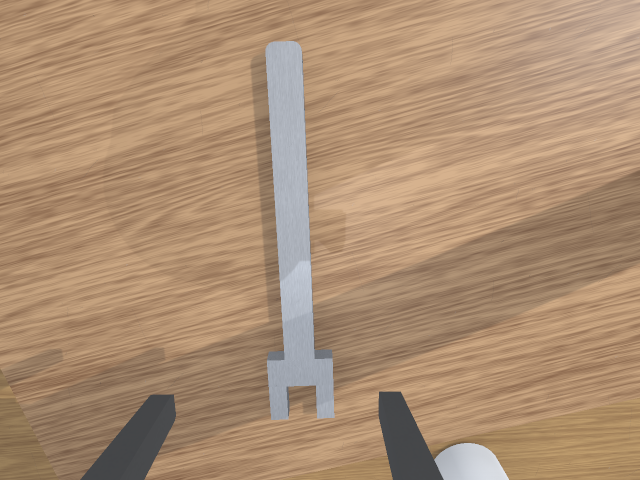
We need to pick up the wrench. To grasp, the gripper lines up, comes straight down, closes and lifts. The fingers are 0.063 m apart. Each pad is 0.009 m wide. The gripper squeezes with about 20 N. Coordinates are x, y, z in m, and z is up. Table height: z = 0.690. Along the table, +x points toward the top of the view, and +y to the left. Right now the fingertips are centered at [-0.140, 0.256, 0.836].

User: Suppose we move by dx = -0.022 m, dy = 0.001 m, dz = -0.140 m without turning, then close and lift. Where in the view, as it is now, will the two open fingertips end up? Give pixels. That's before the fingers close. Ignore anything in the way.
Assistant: [252, 298] and [344, 297]

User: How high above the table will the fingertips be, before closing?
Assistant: 0.006 m

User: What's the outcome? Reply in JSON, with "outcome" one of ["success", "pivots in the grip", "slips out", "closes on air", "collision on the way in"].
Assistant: {"outcome": "success"}
